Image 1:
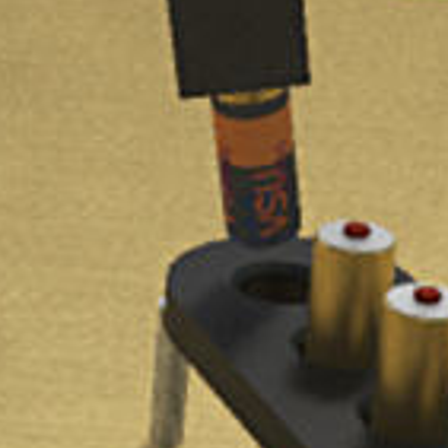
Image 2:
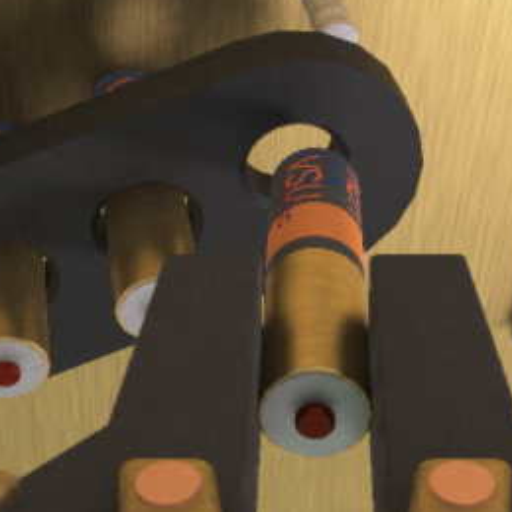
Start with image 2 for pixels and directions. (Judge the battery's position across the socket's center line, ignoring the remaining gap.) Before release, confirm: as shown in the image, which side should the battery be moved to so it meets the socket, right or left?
Left
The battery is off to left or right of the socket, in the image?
Right
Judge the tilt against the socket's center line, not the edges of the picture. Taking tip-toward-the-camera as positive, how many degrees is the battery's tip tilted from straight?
-13 degrees
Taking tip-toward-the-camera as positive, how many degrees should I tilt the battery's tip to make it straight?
13 degrees
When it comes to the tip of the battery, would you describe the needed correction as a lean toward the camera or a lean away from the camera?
Toward
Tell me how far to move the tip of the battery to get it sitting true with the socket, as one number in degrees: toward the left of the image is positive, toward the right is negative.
8°
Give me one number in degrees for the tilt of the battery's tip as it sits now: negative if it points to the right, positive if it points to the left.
-8°
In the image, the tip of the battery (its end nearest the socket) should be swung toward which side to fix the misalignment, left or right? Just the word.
left
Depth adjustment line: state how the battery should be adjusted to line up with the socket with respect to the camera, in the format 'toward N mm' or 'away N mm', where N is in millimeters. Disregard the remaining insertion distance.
away 3 mm
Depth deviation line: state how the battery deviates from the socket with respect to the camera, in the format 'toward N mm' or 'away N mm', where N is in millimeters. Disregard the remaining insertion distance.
toward 3 mm
